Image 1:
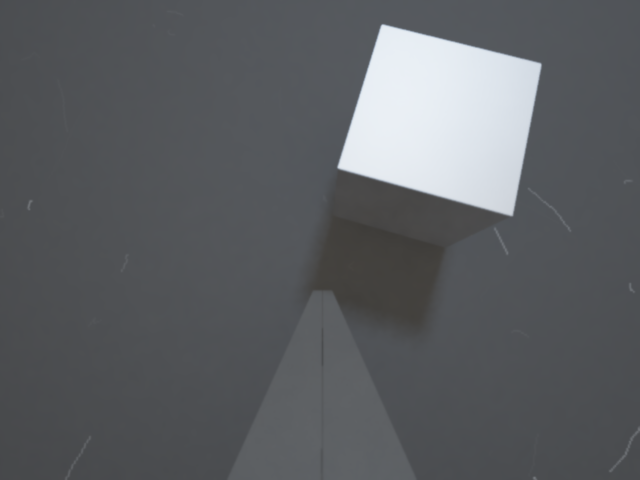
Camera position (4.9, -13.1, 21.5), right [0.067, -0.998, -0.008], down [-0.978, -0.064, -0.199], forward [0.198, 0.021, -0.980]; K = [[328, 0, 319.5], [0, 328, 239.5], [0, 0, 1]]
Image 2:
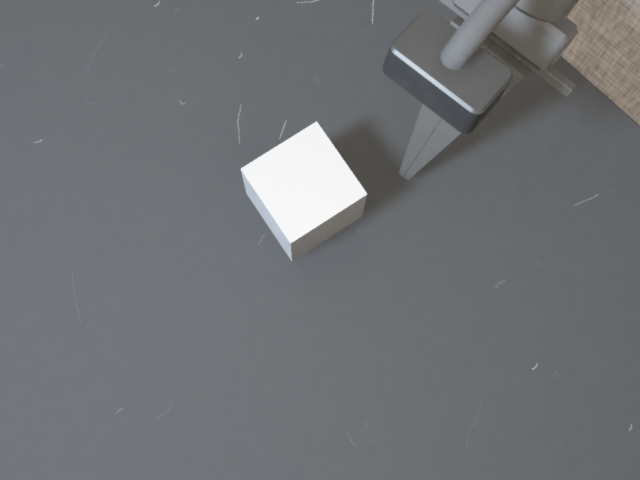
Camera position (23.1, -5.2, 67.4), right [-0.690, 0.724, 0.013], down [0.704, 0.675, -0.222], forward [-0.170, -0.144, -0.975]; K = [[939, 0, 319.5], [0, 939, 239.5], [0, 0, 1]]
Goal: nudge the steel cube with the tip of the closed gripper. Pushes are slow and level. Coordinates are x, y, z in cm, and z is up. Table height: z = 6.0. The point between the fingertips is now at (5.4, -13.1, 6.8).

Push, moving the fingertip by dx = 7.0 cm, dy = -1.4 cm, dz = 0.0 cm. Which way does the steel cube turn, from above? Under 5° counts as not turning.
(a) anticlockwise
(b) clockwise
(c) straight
b
